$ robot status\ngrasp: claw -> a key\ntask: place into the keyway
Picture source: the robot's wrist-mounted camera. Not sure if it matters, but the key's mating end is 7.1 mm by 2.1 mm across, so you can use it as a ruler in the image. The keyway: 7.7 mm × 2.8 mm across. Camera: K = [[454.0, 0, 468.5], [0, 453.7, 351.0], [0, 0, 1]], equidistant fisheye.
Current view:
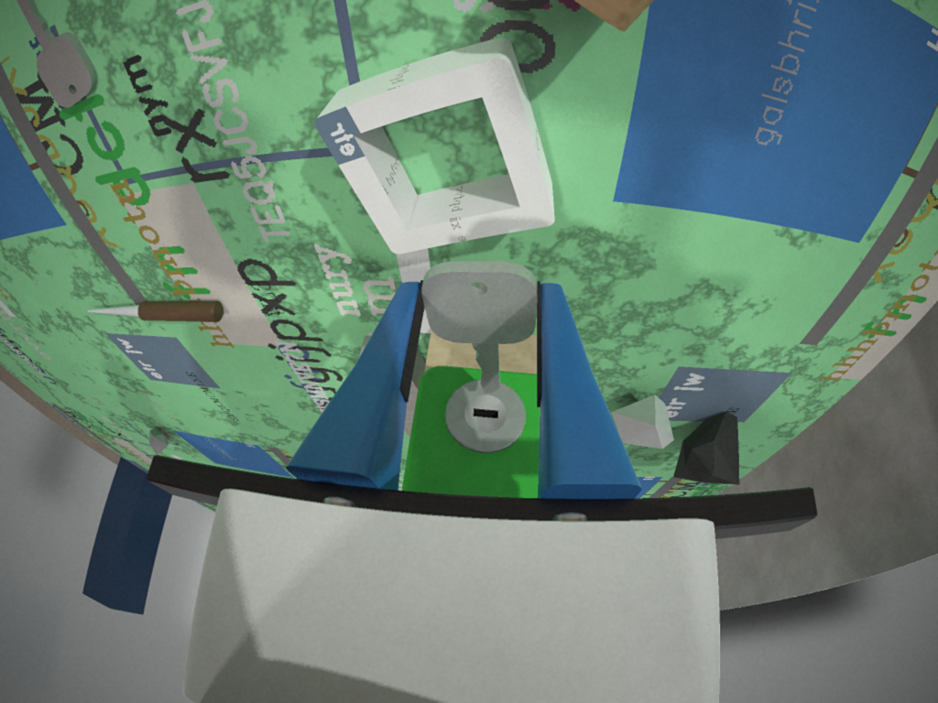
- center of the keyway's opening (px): (485, 413)
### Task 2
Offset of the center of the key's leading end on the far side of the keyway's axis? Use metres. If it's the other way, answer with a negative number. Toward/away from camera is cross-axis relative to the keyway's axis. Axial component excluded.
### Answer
0.0036
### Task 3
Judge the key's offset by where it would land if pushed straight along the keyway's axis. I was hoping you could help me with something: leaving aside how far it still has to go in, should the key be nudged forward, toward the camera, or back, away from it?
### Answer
forward
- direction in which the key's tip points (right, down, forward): [0.08, 0.57, 0.82]
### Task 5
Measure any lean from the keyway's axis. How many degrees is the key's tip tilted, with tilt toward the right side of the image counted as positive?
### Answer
6.0°
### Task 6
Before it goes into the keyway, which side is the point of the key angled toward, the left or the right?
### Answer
It's angled toward the right.
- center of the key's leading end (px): (488, 390)
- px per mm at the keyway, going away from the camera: 2.9
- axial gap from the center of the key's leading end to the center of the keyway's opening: 0.0085 m
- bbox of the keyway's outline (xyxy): [473, 408, 498, 418]
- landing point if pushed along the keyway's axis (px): (486, 403)
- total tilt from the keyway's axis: 6.0°
